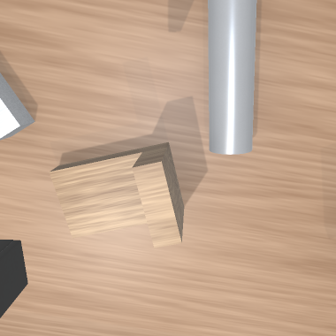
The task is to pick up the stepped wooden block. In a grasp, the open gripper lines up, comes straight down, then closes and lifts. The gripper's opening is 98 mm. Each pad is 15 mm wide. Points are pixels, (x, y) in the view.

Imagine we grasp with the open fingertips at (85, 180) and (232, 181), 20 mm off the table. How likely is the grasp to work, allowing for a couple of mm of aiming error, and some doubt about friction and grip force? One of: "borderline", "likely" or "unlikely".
likely
